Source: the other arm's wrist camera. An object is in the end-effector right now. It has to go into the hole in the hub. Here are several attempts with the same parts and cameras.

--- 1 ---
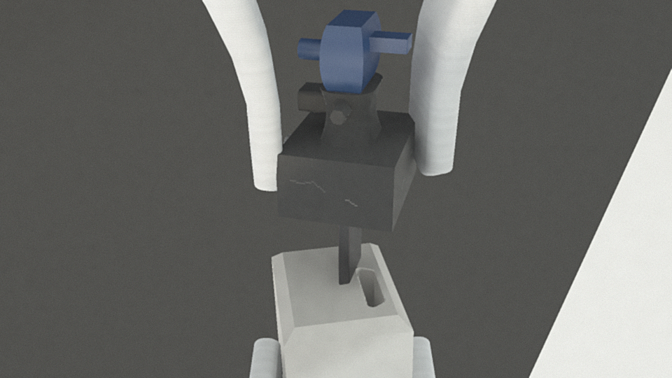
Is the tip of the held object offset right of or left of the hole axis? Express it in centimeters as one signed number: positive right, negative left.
-0.40
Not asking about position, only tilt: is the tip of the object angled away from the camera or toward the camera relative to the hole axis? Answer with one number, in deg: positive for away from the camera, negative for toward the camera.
2
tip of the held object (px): (350, 269)
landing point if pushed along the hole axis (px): (351, 274)

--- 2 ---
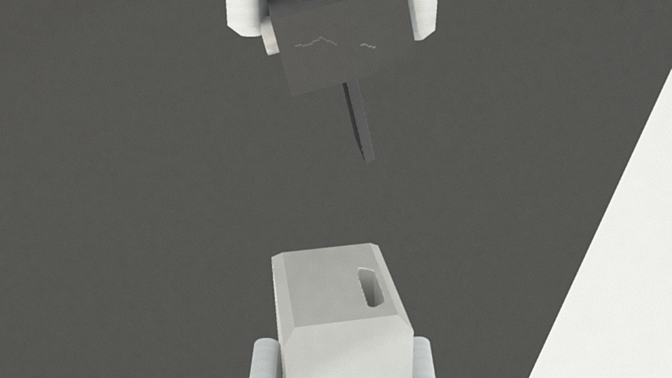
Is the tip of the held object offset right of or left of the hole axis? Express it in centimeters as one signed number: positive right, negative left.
-0.08
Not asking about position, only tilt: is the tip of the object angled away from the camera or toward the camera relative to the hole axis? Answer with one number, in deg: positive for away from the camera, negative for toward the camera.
2
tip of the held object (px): (365, 150)
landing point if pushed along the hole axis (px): (366, 273)

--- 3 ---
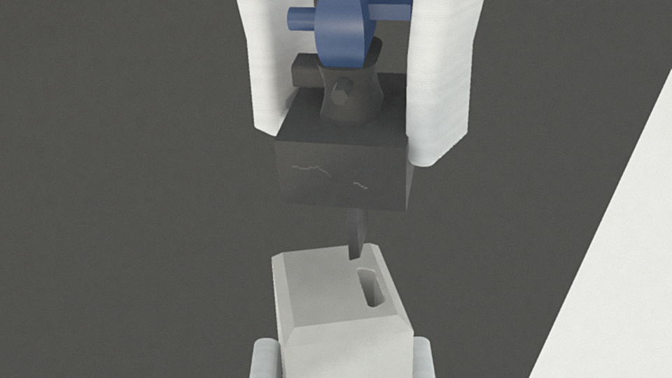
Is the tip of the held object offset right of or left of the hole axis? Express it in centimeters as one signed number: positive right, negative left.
-0.22
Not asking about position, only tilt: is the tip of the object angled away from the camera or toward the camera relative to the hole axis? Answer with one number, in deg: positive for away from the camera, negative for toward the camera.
10
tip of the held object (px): (359, 240)
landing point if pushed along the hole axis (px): (360, 280)

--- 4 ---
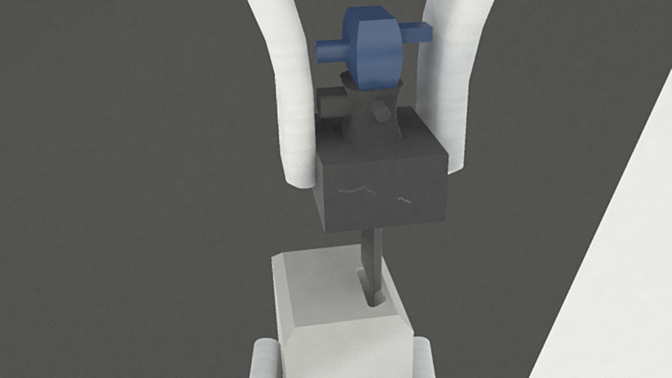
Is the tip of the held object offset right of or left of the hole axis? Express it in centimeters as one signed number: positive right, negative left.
0.02
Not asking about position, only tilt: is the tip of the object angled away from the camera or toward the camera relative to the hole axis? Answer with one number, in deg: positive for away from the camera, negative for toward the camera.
0
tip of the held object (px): (371, 276)
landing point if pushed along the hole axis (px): (371, 286)

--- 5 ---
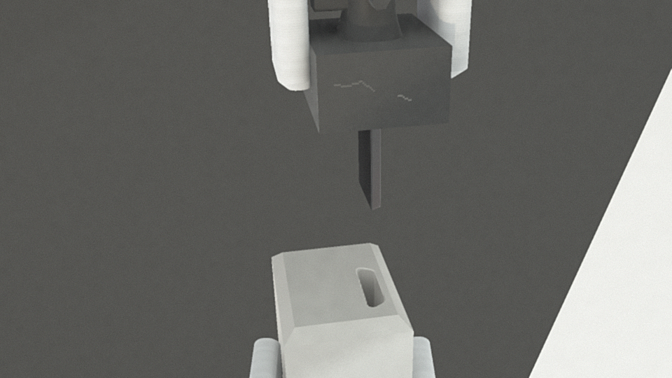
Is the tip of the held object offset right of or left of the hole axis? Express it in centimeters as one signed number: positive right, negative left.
0.00
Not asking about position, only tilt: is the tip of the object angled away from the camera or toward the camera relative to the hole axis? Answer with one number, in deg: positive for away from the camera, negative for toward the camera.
0
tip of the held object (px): (370, 195)
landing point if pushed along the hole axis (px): (370, 285)

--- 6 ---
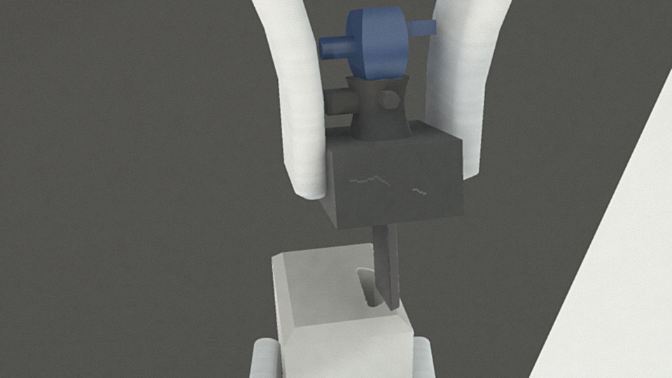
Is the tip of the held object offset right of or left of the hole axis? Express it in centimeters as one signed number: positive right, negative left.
0.34
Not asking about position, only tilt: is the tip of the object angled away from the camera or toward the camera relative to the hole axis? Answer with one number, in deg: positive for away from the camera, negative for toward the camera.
-12
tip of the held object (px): (387, 297)
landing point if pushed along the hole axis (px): (387, 316)

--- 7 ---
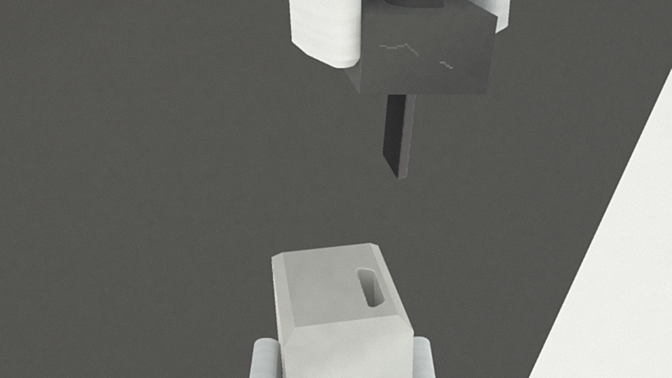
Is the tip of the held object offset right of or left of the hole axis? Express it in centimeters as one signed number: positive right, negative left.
0.47
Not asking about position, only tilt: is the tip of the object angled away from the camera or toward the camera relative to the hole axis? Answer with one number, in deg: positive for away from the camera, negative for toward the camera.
-1
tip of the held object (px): (394, 166)
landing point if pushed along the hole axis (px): (393, 277)
